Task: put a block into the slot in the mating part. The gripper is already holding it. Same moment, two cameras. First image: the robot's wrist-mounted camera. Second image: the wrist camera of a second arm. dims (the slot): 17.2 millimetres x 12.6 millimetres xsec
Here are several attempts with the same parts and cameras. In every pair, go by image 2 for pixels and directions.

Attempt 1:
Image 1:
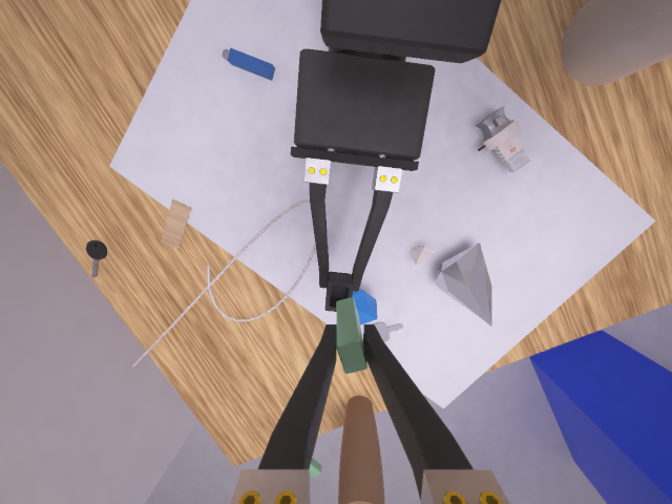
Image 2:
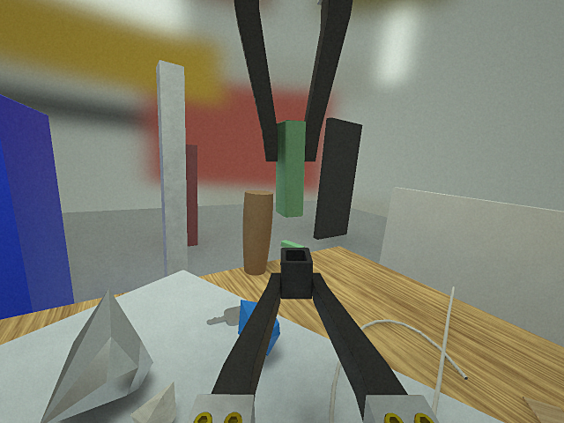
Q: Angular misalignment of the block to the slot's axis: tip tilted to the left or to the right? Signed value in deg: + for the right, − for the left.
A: -1
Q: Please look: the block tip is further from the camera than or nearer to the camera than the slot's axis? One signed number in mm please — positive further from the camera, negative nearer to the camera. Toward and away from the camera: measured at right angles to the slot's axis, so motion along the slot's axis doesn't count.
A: -4.5
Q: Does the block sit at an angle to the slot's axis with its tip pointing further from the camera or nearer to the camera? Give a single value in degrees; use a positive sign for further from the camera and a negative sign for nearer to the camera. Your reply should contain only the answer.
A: 0
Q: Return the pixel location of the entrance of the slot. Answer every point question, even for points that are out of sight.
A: [295, 254]
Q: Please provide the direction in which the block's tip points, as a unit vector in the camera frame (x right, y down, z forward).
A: [-0.01, 0.97, 0.24]

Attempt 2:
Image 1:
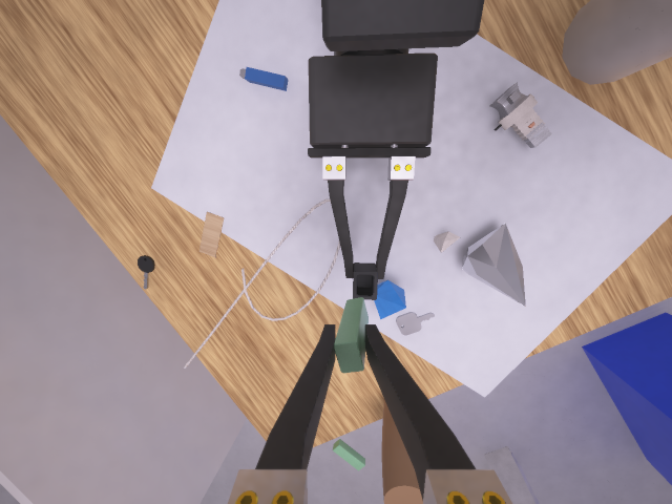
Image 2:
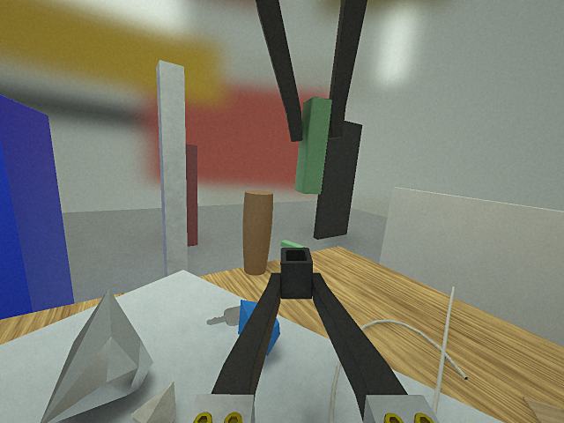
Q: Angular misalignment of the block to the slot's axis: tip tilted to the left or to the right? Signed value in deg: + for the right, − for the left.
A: -5
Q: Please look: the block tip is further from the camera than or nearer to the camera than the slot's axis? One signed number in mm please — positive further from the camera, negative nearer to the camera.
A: 1.6
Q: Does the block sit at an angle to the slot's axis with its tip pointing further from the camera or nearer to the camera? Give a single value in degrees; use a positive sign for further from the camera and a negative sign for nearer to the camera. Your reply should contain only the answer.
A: -1
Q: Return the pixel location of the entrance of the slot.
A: [295, 254]
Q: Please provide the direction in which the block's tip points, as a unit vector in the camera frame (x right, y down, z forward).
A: [-0.09, 0.97, 0.22]
